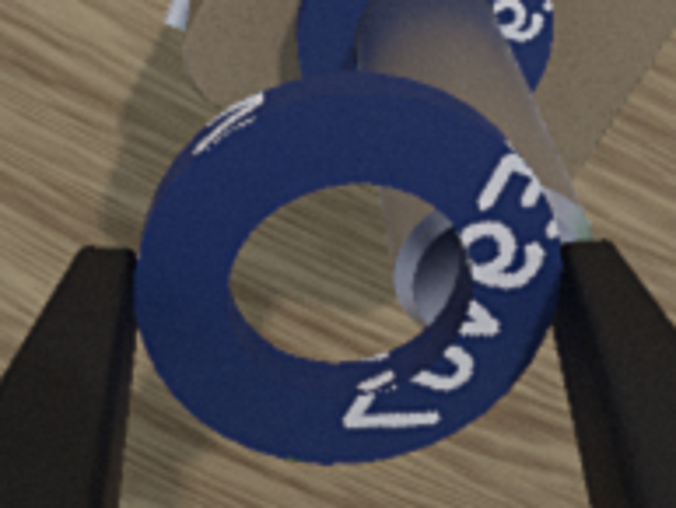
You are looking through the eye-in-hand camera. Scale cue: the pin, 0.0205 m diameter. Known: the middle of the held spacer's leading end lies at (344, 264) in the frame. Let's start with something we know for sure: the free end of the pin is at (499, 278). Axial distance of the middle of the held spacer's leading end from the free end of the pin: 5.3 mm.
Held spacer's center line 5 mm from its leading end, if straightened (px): (348, 299)
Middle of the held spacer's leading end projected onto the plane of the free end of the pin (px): (341, 230)
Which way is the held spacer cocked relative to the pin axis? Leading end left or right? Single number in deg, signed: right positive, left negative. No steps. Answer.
-4
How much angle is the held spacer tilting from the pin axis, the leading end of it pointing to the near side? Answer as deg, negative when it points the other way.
-10
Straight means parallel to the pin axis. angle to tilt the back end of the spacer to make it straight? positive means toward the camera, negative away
-10°
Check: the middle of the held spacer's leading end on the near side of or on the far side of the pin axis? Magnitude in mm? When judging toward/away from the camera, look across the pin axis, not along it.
Near side, 10 mm
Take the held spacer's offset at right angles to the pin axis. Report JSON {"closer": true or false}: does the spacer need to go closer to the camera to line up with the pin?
{"closer": false}
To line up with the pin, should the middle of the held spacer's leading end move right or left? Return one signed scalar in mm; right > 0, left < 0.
14
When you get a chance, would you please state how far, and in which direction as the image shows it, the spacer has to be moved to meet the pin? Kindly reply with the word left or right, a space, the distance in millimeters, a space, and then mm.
right 14 mm
